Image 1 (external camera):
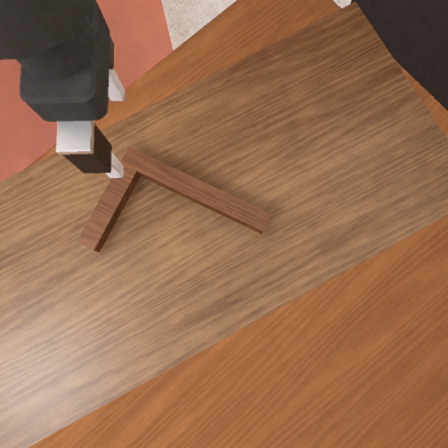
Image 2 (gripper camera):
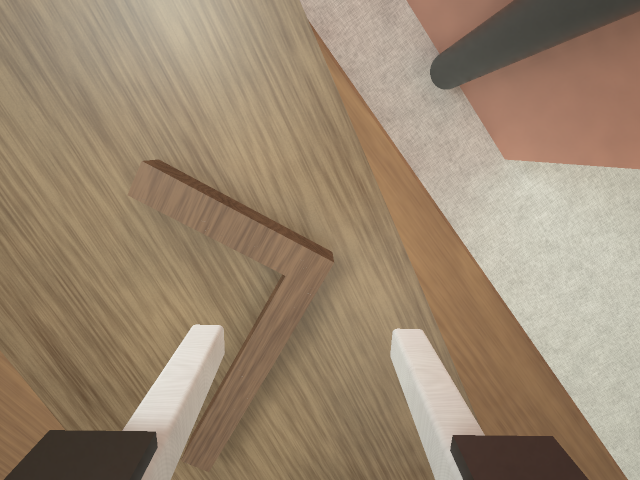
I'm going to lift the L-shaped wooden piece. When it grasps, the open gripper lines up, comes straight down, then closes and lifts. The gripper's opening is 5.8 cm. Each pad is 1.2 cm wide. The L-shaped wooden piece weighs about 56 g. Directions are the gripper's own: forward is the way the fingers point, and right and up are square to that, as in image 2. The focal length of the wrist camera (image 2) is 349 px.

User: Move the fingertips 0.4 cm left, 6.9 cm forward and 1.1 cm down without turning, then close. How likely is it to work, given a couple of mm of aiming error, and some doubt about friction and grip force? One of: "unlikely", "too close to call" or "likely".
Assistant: too close to call
